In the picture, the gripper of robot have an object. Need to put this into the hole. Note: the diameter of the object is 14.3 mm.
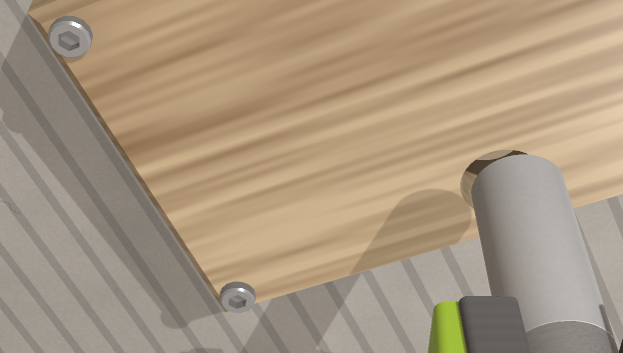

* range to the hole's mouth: 17.7 cm
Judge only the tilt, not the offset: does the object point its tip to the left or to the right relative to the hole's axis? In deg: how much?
1° right
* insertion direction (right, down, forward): [0.02, -0.58, 0.82]
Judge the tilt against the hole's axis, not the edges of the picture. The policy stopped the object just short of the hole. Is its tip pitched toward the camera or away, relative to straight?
Its tip is pitched toward the camera.
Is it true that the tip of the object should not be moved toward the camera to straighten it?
Yes
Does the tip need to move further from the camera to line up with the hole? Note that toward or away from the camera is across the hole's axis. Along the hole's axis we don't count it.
yes
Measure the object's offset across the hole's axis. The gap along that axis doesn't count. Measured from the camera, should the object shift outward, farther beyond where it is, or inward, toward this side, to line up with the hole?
Outward
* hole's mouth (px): (502, 183)
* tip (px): (517, 187)
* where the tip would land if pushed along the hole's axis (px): (499, 124)
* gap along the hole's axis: 16.8 mm
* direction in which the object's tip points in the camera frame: [0.02, -0.62, 0.78]
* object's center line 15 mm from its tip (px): (535, 258)
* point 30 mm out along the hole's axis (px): (535, 307)
